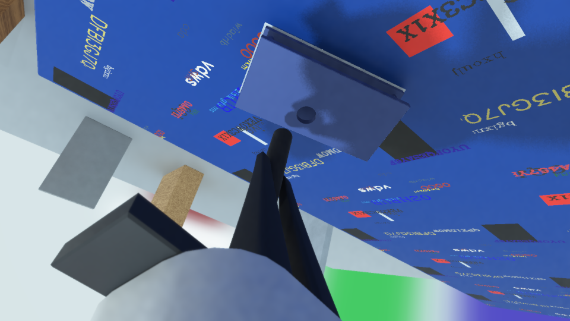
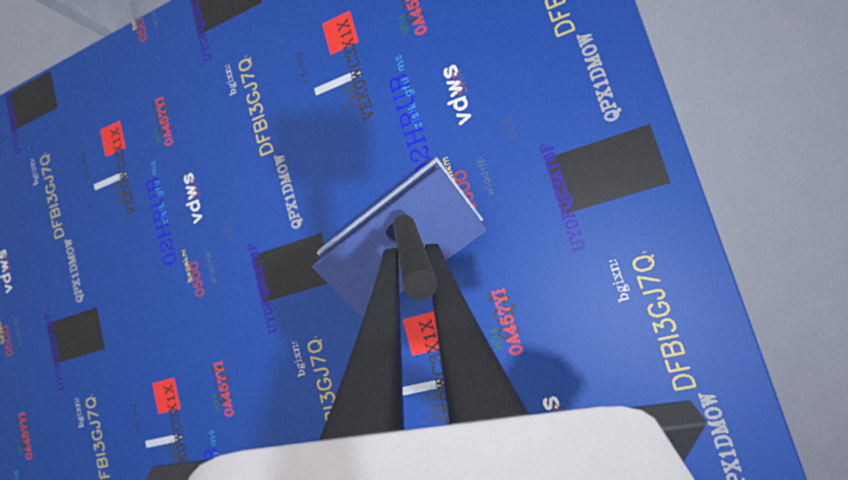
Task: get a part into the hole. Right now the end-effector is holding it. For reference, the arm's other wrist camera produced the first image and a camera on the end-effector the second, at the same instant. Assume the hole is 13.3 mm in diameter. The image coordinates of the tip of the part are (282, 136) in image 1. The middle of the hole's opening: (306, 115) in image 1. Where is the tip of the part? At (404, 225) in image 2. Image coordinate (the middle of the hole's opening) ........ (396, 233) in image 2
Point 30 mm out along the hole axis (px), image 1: (304, 140)
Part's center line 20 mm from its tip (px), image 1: (277, 154)
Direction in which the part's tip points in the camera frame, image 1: [0.14, -0.57, 0.81]
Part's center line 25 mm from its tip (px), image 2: (408, 240)
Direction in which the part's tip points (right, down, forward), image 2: [-0.13, -0.33, 0.93]
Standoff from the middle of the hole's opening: 24 mm
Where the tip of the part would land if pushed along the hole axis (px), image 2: (404, 212)
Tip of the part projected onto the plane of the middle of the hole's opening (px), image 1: (285, 117)

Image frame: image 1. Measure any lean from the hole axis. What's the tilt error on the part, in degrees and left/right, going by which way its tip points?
3° right

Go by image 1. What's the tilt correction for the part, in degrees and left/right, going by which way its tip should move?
3° left

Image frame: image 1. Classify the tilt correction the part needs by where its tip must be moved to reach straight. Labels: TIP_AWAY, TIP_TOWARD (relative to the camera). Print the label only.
TIP_TOWARD

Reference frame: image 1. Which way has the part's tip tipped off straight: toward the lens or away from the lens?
Away from the lens, by 3°.

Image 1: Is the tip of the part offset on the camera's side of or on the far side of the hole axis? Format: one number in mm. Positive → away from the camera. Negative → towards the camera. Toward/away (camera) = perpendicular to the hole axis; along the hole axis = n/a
3
